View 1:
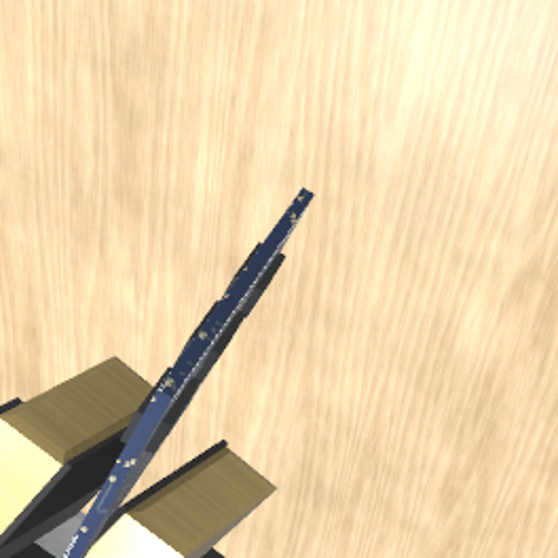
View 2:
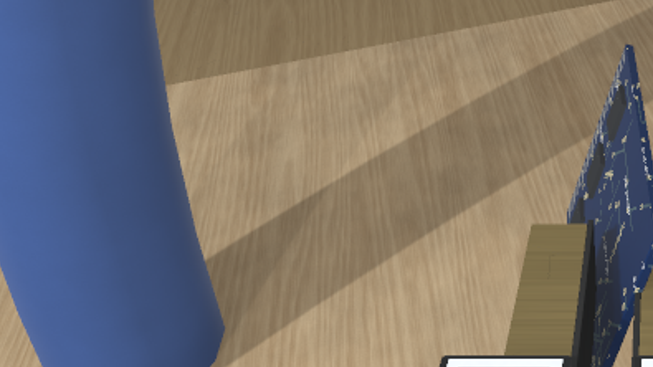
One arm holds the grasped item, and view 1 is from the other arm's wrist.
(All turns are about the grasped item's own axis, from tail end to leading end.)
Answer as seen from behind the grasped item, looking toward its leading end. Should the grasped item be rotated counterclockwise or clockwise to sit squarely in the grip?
Counterclockwise

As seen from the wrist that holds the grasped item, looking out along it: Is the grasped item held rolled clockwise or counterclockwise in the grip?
Clockwise

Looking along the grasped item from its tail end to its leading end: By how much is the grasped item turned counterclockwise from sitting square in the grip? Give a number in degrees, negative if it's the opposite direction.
-18
